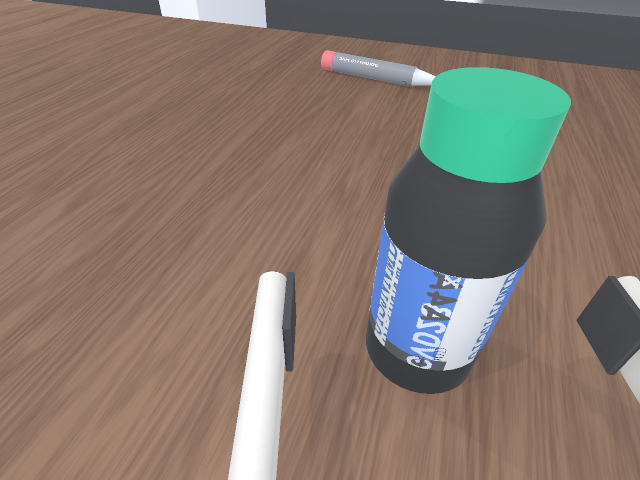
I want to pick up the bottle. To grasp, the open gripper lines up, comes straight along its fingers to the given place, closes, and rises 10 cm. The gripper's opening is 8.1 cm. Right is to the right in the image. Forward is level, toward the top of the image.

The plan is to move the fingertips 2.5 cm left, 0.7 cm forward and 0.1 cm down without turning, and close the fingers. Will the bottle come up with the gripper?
No

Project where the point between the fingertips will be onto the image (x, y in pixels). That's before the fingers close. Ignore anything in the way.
[350, 280]

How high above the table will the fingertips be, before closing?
4.1 cm
